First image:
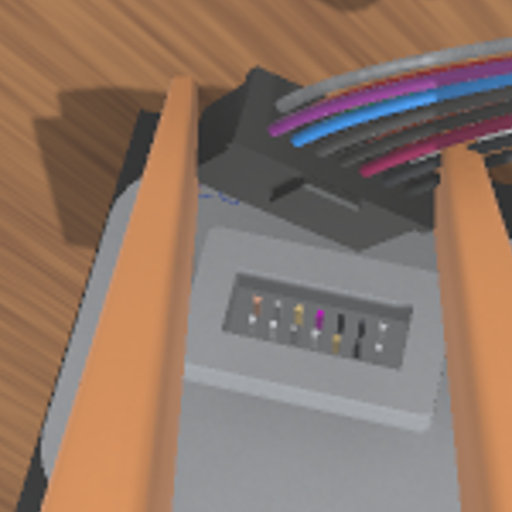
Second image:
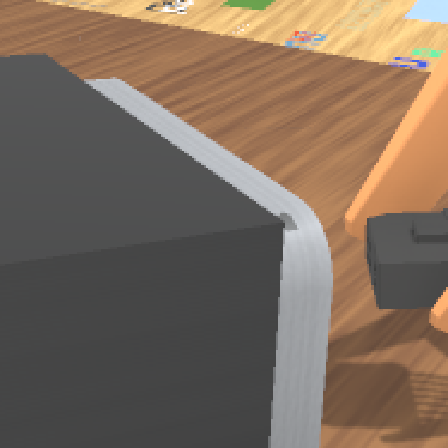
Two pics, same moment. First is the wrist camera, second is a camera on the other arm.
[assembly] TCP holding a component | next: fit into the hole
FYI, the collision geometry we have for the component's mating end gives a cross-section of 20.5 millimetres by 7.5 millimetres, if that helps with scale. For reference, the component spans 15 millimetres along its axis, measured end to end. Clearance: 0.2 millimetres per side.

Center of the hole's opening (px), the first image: [317, 318]
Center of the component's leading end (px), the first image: [280, 181]
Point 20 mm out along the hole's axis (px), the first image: [319, 248]
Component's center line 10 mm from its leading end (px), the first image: [323, 159]
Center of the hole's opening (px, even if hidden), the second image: [213, 288]
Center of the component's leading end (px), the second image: [370, 259]
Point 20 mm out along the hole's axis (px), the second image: [333, 267]
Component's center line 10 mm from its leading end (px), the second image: [434, 257]
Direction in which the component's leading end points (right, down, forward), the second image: [-1.00, 0.03, -0.04]
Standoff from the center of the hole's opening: 29.9 mm
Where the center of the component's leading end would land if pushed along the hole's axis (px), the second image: [198, 289]
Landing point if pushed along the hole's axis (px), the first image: [282, 292]

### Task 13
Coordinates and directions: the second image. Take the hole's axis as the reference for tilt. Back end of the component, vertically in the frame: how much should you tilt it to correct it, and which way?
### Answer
8°, up

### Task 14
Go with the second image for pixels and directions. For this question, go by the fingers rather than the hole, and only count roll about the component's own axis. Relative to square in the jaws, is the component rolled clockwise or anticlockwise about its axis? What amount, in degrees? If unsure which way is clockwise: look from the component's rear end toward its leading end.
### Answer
17° clockwise

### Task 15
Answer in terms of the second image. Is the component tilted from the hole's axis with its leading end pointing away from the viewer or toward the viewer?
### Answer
Away

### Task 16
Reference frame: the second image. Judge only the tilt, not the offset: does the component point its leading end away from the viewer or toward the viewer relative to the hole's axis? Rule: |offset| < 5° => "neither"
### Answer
Away

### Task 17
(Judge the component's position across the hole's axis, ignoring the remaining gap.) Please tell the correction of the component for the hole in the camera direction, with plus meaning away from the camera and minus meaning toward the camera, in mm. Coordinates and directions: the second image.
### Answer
-5.1 mm

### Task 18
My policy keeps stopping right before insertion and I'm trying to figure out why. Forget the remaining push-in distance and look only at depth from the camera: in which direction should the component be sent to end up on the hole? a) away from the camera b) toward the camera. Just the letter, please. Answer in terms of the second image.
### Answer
b

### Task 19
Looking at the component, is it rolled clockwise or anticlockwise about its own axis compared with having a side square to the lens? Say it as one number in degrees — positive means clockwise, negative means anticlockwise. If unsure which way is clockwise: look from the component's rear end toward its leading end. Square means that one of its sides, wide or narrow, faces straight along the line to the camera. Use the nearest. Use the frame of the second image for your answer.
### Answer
-23

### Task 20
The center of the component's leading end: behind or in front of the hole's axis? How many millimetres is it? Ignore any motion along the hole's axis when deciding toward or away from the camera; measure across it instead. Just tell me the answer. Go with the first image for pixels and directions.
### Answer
3.1 mm behind

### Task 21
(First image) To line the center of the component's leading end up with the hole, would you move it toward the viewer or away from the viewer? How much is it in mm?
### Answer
3.1 mm toward
